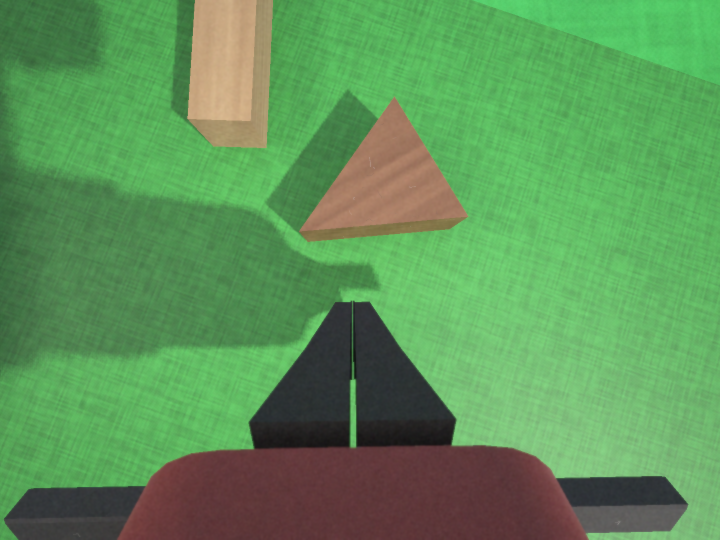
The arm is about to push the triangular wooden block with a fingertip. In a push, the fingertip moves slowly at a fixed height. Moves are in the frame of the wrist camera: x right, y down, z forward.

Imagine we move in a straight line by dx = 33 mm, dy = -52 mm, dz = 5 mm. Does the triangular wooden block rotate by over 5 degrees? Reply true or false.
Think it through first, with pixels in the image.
The push goes from (352, 314) to (439, 173).
In the image, it goes mostly up.
The center of mass is at (384, 190).
The push's line passes right of the center of mass.
Pushing up, right of the center of mass, turns it counterclockwise.
Answer: true
